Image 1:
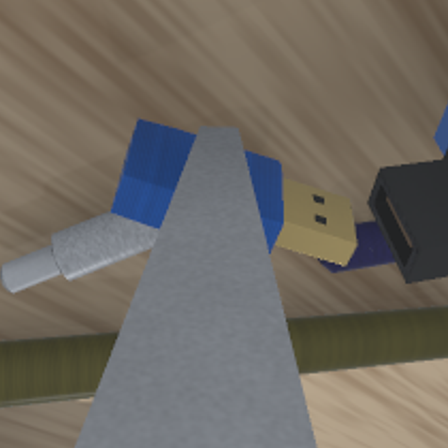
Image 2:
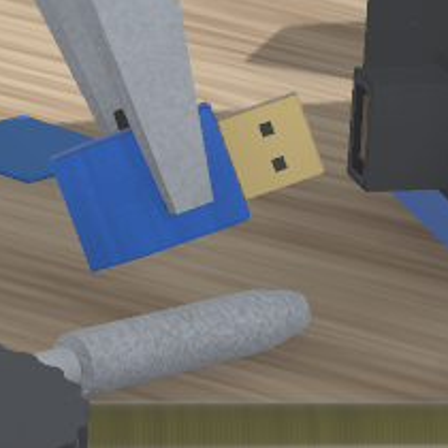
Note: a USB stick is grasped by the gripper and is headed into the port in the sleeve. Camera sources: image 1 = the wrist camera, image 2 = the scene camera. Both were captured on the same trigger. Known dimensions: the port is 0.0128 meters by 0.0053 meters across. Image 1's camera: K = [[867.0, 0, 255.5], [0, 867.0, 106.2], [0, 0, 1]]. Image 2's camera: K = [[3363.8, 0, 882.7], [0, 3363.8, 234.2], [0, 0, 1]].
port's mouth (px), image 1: x=392, y=224
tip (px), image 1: x=348, y=231
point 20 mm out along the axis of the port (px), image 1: x=271, y=244
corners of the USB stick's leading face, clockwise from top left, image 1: x=351, y=197, x=358, y=244, x=346, y=267, x=340, y=220
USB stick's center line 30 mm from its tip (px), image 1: x=160, y=174
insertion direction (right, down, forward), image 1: [0.95, -0.10, 0.30]
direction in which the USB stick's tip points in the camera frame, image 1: [0.94, 0.30, 0.15]
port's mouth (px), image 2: x=360, y=129
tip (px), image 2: x=310, y=131
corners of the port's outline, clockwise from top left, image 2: x=357, y=81, x=369, y=92, x=363, y=177, x=351, y=166
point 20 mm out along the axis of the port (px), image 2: x=224, y=134
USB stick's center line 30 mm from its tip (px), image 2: x=108, y=201
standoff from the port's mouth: 7.4 mm
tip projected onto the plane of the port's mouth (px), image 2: x=360, y=130
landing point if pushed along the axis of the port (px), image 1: x=392, y=224
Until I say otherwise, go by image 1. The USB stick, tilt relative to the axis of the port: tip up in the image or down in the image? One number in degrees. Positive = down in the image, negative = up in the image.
25
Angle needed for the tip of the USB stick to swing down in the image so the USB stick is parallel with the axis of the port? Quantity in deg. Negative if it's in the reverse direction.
-25
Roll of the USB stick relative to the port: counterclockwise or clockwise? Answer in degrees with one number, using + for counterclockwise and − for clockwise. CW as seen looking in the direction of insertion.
14
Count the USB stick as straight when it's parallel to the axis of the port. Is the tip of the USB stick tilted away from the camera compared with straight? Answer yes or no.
no
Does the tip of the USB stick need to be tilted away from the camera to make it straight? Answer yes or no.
yes
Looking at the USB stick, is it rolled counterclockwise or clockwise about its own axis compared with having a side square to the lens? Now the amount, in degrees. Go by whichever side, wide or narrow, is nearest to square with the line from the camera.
clockwise, 33°
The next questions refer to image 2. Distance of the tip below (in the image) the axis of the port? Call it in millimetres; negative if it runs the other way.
0.0
